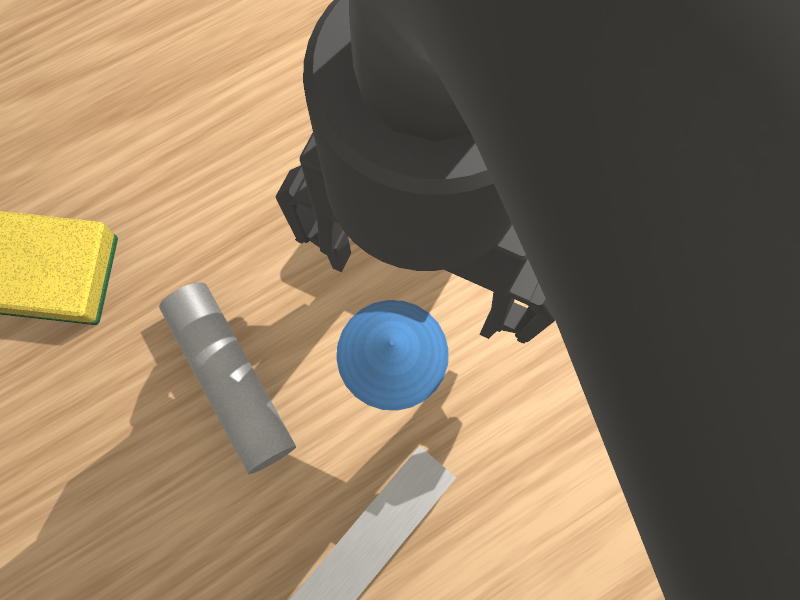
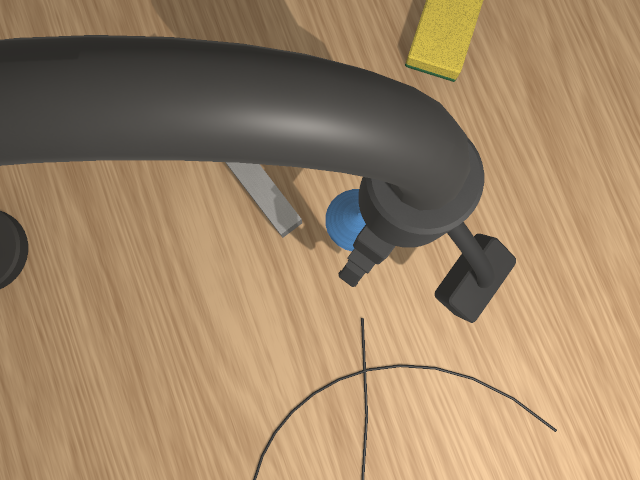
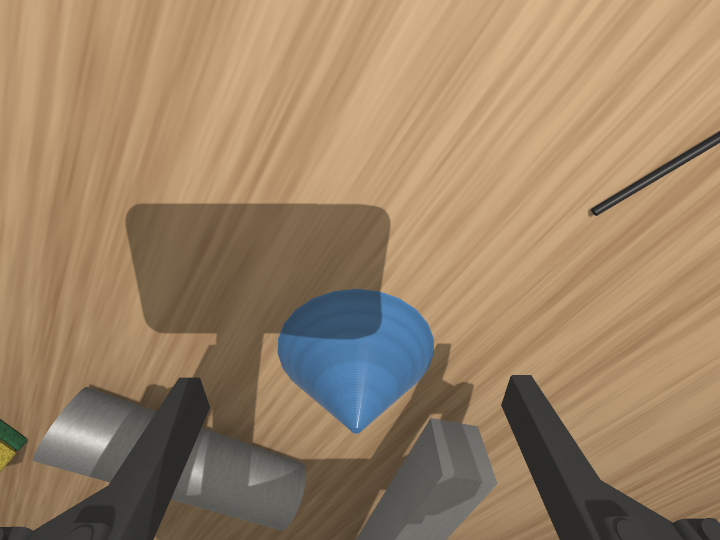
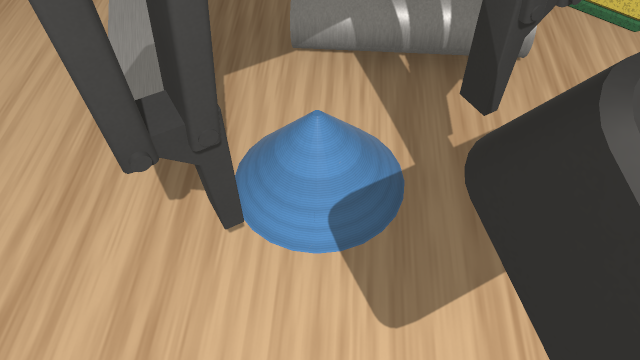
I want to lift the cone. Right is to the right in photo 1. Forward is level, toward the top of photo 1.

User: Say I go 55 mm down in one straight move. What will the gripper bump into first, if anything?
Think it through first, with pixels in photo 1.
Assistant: Path of the gripper's tip: [414, 293] to [412, 315]
Height above the table: 45 mm to -10 mm
After 46 mm, a finger hits the table at [479, 353].
Answer: The table
